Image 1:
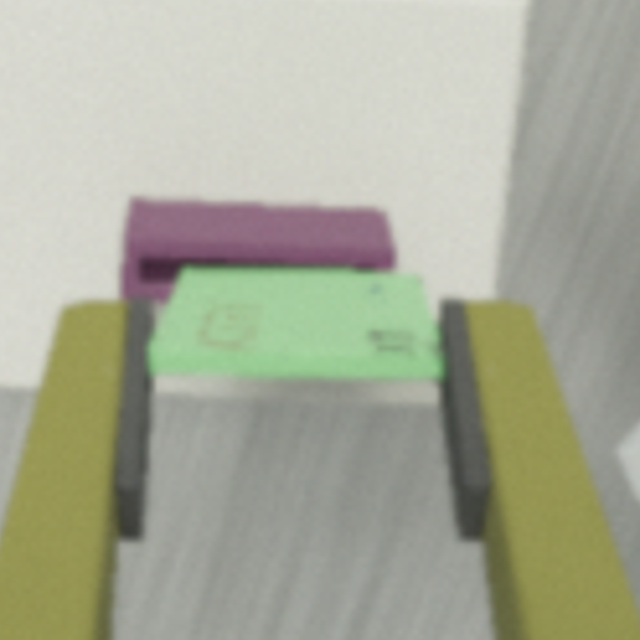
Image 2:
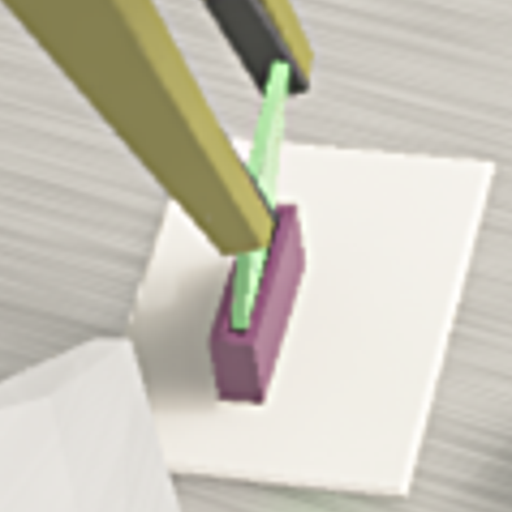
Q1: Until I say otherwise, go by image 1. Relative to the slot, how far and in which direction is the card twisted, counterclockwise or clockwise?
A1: It's twisted 3° counterclockwise.
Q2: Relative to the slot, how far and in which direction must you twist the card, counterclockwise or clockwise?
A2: Twist it 3° clockwise.
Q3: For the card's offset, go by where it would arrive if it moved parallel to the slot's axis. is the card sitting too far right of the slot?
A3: yes
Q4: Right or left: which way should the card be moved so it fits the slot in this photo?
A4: left
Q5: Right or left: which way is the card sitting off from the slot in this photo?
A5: right
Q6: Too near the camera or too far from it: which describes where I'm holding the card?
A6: Too near the camera.
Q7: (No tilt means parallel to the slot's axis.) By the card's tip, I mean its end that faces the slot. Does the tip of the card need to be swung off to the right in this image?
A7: No.
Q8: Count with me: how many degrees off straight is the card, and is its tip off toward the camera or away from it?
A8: 9 degrees, away from the camera.
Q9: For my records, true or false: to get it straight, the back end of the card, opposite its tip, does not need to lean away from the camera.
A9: False
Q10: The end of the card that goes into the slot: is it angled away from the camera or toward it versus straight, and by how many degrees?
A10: Away from the camera, 9°
